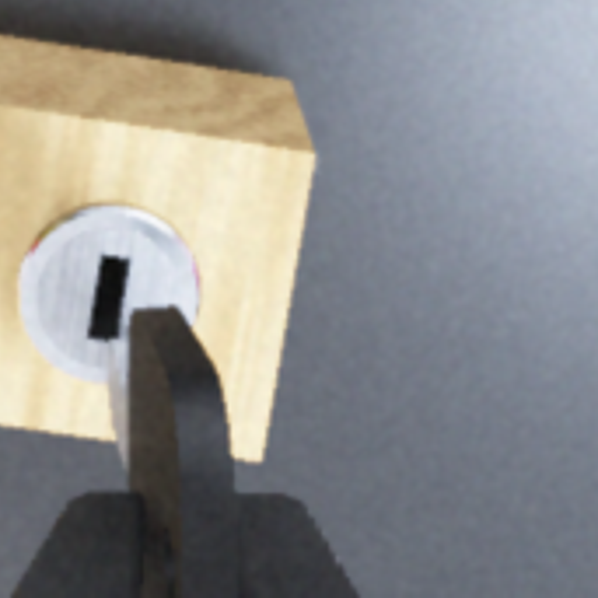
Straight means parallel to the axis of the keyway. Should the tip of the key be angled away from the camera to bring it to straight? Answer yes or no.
no
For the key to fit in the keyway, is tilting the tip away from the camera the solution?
No
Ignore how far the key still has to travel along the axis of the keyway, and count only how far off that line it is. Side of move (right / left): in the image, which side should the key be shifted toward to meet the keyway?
Left
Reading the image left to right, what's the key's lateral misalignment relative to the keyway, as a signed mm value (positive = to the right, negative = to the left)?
+1 mm
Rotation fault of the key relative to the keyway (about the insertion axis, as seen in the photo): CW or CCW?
CCW
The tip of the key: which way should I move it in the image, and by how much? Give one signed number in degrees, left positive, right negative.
-8.8°
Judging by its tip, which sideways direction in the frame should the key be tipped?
Right
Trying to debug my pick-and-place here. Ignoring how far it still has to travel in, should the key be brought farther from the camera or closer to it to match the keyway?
Closer
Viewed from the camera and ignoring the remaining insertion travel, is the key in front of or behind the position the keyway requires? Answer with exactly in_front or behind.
behind
